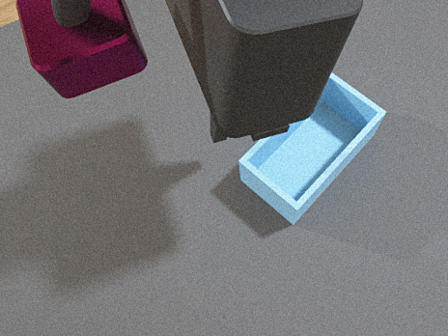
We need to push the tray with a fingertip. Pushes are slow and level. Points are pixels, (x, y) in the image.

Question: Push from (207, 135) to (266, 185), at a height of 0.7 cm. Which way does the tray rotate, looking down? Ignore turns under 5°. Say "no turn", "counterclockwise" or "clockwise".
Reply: counterclockwise
